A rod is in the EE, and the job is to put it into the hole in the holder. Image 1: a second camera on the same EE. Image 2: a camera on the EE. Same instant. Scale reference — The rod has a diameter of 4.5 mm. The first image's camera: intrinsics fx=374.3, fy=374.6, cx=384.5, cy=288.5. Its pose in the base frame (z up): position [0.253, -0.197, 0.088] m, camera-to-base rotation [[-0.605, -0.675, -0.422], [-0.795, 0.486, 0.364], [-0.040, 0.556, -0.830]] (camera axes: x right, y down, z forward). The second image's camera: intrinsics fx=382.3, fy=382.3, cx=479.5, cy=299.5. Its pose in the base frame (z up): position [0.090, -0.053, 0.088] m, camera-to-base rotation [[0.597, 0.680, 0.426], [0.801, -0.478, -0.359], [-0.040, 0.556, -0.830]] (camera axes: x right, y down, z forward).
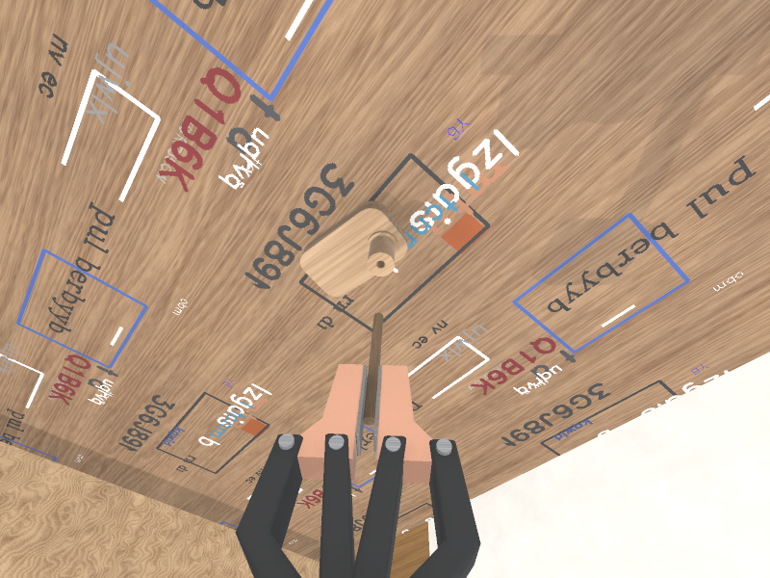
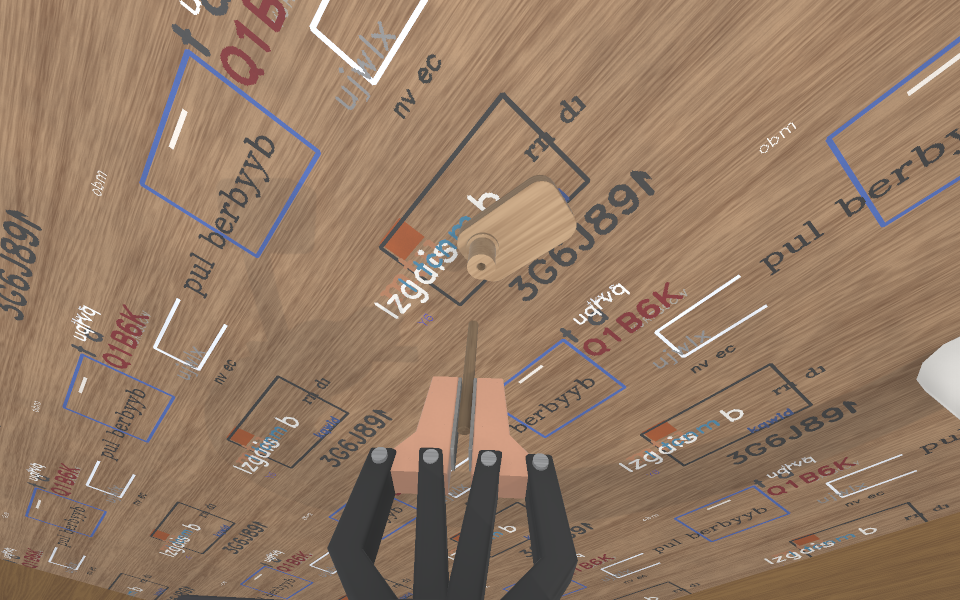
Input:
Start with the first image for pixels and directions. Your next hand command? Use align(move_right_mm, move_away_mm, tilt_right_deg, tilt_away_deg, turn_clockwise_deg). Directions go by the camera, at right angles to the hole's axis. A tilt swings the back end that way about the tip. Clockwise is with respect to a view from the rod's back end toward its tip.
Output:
align(-1.5, 1.7, 0, 0, 0)
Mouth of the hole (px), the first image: x=380, y=264
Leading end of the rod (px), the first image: x=378, y=316
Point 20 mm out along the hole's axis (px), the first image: x=378, y=283
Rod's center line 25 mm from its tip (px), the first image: x=375, y=353
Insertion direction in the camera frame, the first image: [0.04, -0.56, 0.83]
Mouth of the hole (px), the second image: x=481, y=267
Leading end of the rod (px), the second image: x=473, y=324
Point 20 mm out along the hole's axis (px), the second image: x=479, y=285
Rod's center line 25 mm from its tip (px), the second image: x=470, y=361
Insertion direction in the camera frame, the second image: [0.04, -0.56, 0.83]
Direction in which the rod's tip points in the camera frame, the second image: [0.04, -0.56, 0.83]
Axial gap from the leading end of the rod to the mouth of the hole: 51.5 mm
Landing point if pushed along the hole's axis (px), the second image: x=478, y=269
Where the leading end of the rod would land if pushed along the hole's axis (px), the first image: x=383, y=262
